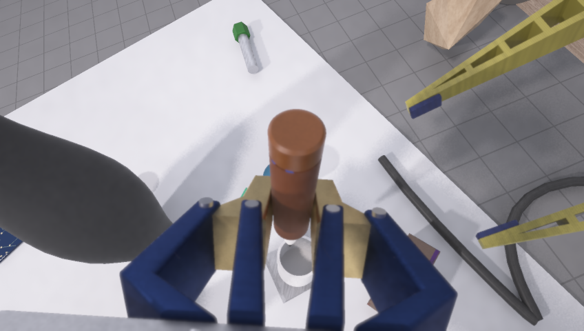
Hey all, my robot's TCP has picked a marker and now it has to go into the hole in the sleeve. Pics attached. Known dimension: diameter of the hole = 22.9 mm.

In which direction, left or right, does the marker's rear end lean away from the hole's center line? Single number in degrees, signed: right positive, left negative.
0

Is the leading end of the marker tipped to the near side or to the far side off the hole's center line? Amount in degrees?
0°

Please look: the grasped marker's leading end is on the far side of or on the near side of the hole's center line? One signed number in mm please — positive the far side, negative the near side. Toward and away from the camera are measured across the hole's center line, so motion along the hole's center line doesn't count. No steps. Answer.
+0.6

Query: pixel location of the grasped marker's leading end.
(289, 245)

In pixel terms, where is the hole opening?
(298, 256)

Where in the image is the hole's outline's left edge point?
(279, 253)

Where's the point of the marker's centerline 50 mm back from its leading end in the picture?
(292, 207)

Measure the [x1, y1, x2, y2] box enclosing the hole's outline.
[279, 237, 318, 275]

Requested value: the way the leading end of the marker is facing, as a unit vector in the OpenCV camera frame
[-0.02, 0.52, 0.85]

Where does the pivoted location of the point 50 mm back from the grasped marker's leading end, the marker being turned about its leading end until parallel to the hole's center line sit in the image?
(292, 207)

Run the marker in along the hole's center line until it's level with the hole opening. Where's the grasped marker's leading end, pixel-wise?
(289, 253)

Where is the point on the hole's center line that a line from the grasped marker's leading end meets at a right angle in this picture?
(300, 247)
